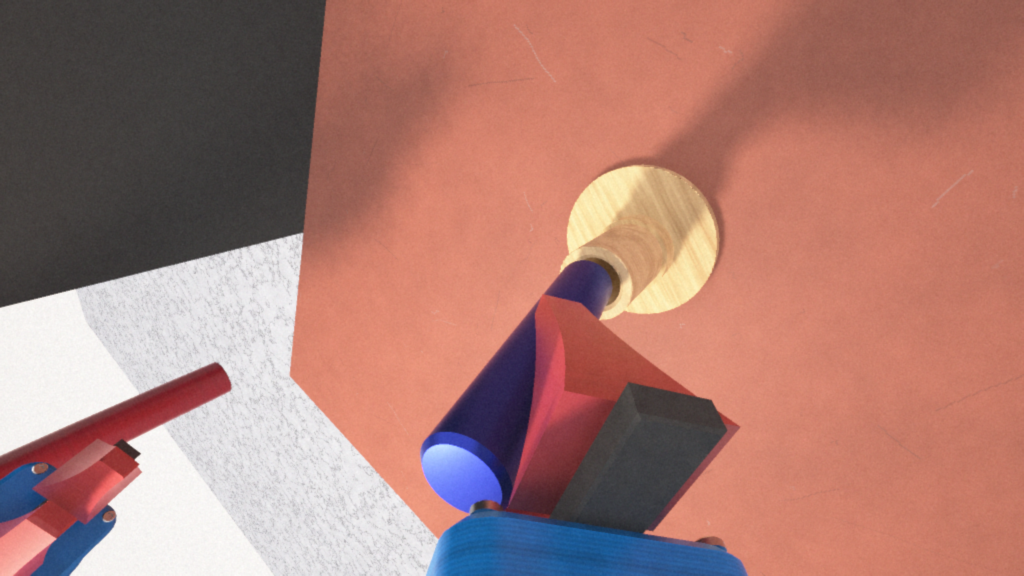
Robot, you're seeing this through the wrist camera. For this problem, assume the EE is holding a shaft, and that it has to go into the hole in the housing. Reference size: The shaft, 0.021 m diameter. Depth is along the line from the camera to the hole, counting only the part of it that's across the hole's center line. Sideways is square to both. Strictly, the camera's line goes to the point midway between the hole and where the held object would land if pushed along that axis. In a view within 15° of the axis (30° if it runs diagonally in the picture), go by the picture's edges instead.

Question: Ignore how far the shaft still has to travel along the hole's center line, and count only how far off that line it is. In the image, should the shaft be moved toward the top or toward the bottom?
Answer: Bottom
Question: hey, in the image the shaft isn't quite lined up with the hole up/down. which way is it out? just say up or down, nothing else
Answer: up
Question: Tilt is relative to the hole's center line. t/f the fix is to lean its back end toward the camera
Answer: false
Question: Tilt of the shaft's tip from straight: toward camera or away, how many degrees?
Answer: Away, 6°
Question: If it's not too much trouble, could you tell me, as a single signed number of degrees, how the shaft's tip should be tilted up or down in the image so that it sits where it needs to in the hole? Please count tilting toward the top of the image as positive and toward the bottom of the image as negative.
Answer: -9°
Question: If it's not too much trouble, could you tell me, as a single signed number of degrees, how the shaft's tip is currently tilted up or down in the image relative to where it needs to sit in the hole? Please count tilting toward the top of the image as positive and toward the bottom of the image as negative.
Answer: +9°
